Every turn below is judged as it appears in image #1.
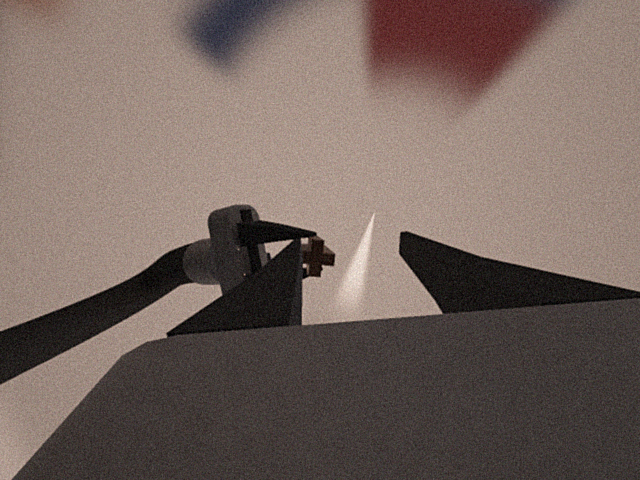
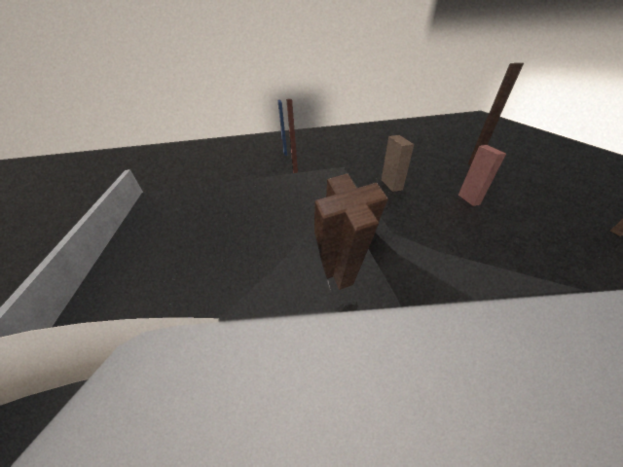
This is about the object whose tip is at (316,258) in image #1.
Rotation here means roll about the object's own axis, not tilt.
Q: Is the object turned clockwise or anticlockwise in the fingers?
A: Clockwise
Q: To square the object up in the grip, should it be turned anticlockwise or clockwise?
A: Anticlockwise
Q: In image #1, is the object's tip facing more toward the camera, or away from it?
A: Toward
